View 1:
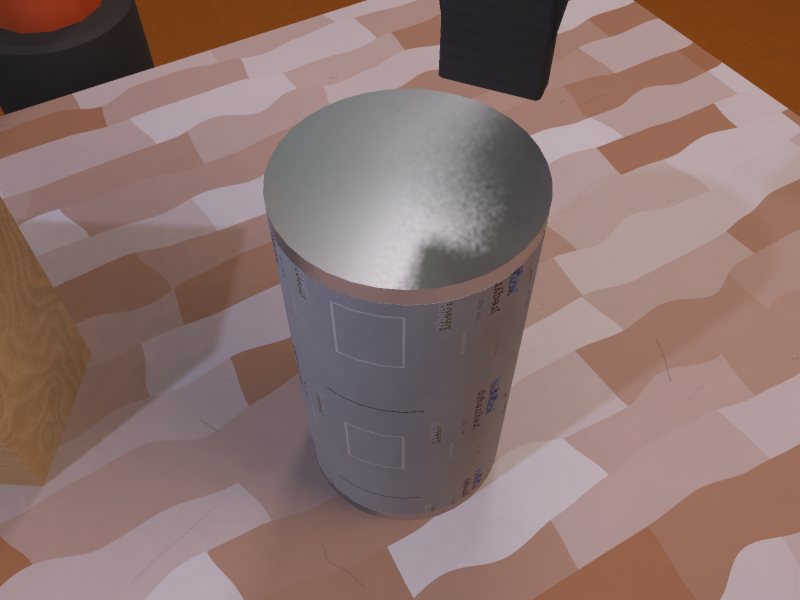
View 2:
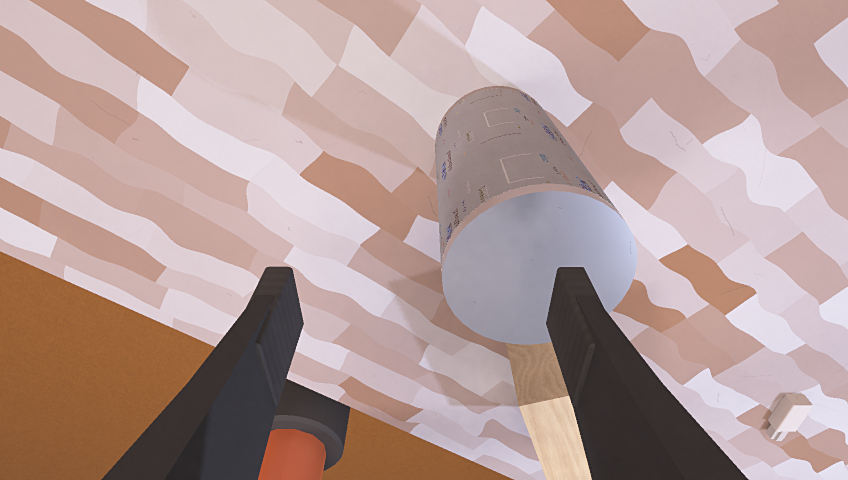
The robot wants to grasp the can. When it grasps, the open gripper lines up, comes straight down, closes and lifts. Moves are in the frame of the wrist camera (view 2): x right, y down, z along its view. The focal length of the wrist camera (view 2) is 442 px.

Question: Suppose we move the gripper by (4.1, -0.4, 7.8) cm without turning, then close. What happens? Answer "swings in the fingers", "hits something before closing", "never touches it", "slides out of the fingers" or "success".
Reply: success

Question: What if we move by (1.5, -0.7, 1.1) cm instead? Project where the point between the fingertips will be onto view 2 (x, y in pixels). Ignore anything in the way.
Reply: (476, 266)
